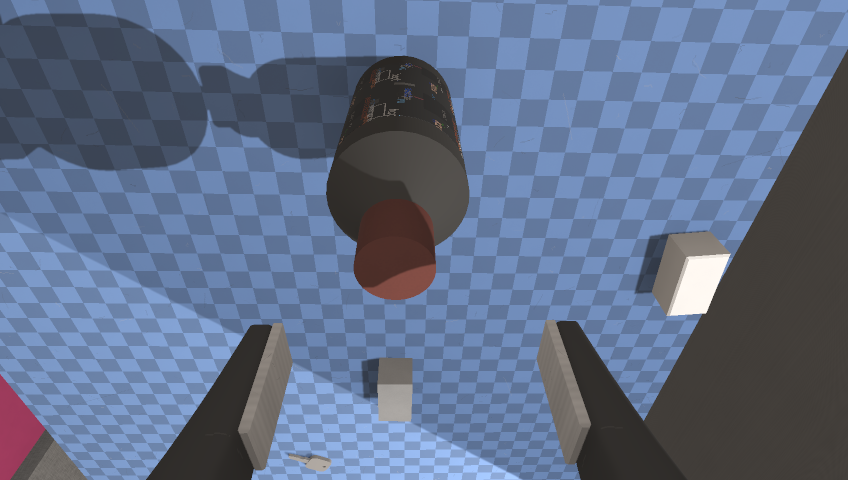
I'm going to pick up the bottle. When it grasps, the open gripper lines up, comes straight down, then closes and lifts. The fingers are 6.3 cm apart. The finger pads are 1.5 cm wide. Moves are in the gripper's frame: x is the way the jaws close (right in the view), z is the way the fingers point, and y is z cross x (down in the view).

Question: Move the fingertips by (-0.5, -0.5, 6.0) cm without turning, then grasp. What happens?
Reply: It slips out as the fingers close.

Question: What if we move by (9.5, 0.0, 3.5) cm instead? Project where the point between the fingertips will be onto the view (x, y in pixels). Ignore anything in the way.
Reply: (716, 252)

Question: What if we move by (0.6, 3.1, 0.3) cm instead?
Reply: (435, 402)

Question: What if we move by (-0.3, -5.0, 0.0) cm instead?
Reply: (397, 156)

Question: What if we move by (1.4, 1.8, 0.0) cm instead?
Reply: (465, 385)

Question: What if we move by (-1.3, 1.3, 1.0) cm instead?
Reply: (368, 345)

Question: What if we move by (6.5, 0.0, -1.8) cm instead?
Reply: (712, 401)

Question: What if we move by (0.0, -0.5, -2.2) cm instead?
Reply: (415, 408)
